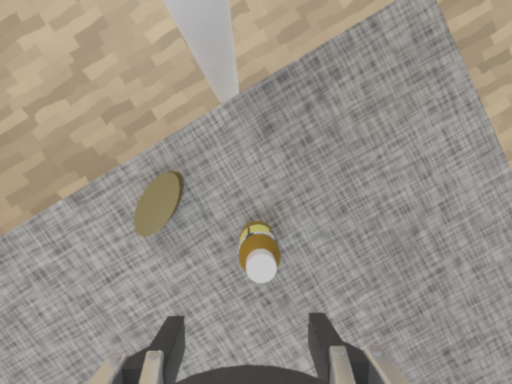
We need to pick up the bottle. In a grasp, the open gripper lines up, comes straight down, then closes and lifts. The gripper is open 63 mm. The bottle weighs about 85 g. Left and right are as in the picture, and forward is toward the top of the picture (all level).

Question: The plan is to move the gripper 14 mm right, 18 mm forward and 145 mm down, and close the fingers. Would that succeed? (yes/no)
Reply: no
